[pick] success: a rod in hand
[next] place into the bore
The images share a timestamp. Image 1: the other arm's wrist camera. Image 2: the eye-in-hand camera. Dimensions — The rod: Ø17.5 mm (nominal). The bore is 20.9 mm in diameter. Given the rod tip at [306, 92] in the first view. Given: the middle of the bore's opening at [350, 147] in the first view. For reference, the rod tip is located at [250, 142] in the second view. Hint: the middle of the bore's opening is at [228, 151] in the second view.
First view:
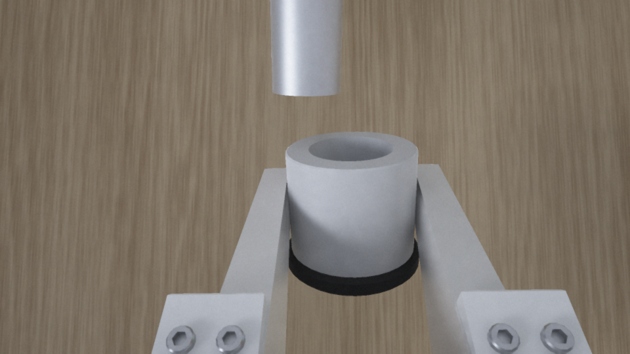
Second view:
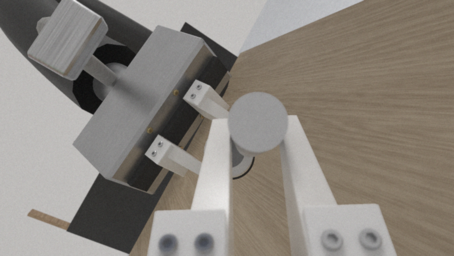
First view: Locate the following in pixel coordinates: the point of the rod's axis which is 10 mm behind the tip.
[306, 51]
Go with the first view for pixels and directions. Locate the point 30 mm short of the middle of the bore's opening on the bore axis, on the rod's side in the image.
[349, 16]
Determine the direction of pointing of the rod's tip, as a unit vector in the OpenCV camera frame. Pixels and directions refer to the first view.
[-0.01, 0.95, 0.31]
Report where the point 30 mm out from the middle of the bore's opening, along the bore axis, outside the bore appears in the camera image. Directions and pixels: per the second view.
[225, 146]
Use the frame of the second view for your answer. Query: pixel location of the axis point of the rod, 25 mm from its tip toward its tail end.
[251, 139]
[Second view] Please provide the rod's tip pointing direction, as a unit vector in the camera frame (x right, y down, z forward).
[0.05, 0.11, 0.99]
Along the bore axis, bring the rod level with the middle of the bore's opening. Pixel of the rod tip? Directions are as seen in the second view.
[249, 145]
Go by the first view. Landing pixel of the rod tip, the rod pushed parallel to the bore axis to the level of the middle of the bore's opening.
[308, 139]
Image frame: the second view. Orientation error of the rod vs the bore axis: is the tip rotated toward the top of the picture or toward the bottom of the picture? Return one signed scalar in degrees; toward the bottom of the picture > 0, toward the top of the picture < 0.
-4
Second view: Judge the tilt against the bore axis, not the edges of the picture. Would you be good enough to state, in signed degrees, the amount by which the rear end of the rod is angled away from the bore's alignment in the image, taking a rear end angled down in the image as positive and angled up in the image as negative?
+4°
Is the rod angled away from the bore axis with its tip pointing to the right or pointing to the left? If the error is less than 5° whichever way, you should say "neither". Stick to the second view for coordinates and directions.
neither
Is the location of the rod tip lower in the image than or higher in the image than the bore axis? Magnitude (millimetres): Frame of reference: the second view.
4.1 mm higher
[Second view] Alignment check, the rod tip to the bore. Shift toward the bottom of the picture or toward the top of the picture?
Down
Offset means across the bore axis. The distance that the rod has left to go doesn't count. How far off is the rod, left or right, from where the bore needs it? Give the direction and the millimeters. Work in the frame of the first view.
10.7 mm left
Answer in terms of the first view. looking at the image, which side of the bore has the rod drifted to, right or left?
left
